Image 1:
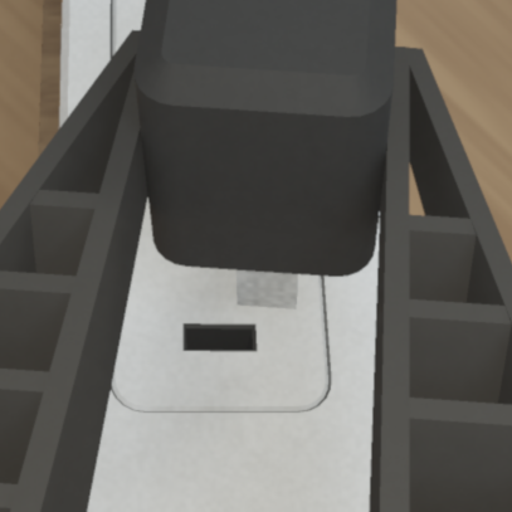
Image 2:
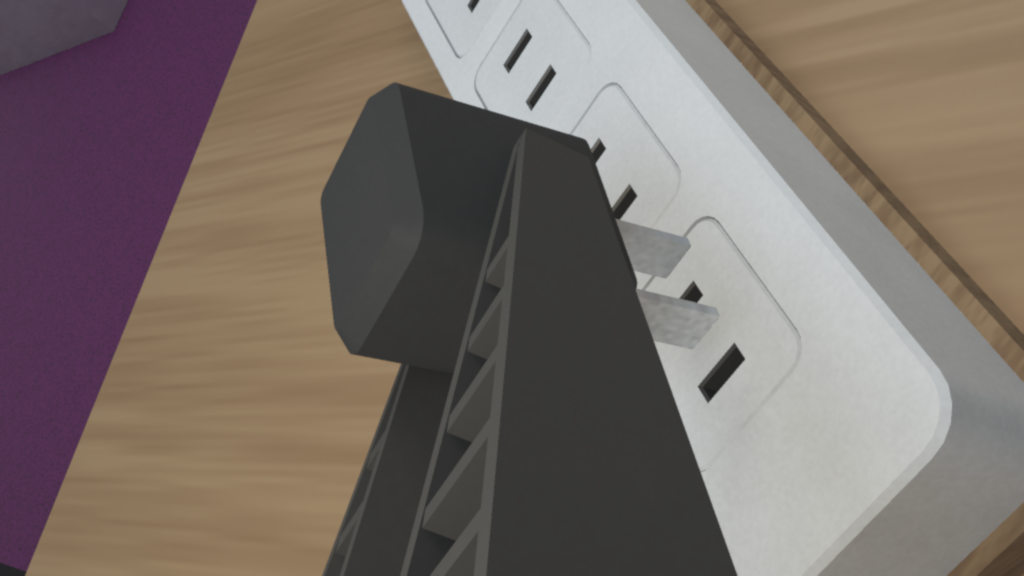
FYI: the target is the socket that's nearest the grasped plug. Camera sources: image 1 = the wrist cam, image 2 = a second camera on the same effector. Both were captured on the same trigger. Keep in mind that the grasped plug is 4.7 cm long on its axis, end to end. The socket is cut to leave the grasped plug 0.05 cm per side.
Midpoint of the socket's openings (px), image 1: (218, 284)
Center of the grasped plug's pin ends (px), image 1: (271, 252)
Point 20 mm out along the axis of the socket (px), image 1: (239, 197)
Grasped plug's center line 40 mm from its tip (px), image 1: (273, 15)
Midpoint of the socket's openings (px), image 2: (700, 340)
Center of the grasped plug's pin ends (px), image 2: (692, 293)
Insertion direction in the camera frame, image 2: [0.79, 0.25, 0.56]
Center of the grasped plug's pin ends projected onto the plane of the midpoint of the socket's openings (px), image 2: (719, 302)
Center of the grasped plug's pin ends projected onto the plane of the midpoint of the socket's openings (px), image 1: (265, 272)

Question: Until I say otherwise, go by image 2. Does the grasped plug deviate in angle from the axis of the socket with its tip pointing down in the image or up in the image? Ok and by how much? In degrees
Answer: Up, 4.1°

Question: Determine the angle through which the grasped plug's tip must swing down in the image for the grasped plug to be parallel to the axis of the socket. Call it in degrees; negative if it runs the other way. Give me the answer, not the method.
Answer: 4.1

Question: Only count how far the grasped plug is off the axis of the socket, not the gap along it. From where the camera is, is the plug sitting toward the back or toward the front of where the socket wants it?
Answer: front

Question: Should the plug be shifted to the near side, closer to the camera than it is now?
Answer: No

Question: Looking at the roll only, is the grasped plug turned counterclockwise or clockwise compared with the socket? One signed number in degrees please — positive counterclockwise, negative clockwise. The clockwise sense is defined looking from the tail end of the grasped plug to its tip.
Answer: -7.7

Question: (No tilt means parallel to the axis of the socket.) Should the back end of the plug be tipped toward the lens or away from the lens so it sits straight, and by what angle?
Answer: Toward the lens, 7.7°

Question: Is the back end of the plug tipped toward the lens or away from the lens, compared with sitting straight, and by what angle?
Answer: Away from the lens, 7.7°

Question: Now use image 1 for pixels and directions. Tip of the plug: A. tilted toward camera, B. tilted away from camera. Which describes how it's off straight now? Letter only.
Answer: A

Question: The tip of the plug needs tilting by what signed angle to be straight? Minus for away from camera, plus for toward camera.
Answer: -2.5°

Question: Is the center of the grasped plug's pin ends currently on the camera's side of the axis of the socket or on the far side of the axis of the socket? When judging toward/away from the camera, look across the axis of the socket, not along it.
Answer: Far side

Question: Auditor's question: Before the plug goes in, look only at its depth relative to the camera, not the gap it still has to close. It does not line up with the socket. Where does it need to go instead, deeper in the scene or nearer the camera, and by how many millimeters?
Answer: Nearer the camera, 3 mm
